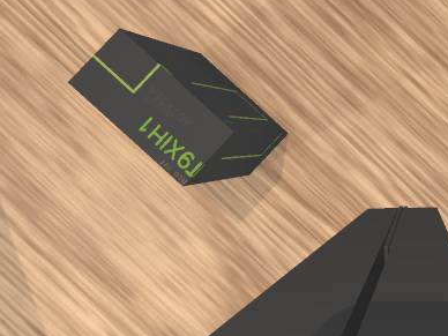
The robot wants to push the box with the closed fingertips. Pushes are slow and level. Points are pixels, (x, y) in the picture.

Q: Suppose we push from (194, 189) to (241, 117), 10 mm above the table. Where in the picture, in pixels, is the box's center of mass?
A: (192, 111)

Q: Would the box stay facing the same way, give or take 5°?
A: No.
